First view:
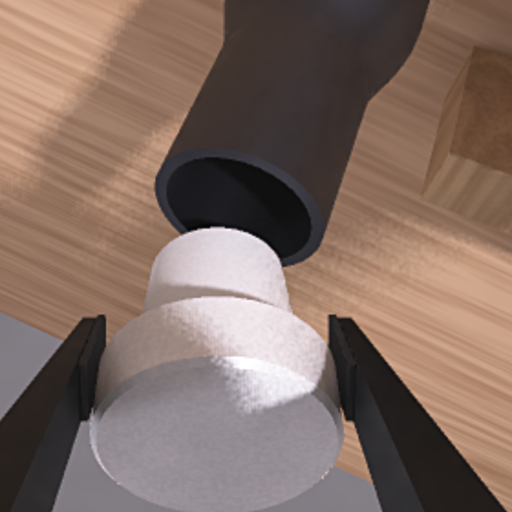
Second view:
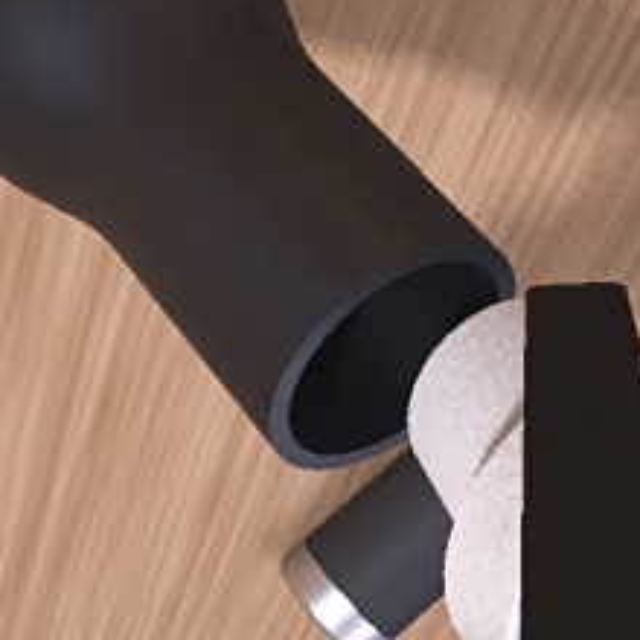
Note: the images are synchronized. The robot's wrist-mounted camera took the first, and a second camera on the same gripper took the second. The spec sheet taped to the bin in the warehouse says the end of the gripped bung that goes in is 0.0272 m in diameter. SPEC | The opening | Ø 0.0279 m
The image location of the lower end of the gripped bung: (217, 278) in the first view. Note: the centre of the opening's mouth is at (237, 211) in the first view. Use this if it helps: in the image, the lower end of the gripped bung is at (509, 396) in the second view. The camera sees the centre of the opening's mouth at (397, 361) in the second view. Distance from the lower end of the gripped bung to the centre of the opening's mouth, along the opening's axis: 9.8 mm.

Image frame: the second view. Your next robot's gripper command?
Swing the gripped bung's tail end 22° farther from the camera, pivoting on its leading end. Move the gripped bung 6.5 mm left and 4.7 mm closer to the camera. Then guide it straight in.
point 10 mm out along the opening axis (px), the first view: (219, 254)
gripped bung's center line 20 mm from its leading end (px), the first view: (217, 362)
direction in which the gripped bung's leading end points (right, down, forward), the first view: [0.00, -0.62, 0.79]
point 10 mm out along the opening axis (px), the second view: (453, 423)
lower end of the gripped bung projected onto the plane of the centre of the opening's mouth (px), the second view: (455, 337)
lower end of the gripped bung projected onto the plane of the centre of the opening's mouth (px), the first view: (233, 237)
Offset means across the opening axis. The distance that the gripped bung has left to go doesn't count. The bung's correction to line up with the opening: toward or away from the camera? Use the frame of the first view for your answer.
Toward
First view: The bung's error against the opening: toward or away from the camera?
Away
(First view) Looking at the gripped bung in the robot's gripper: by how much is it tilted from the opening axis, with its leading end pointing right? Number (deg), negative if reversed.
-15
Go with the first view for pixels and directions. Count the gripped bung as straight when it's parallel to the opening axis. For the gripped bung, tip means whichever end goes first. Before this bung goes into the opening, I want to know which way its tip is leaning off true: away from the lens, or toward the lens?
Away from the lens
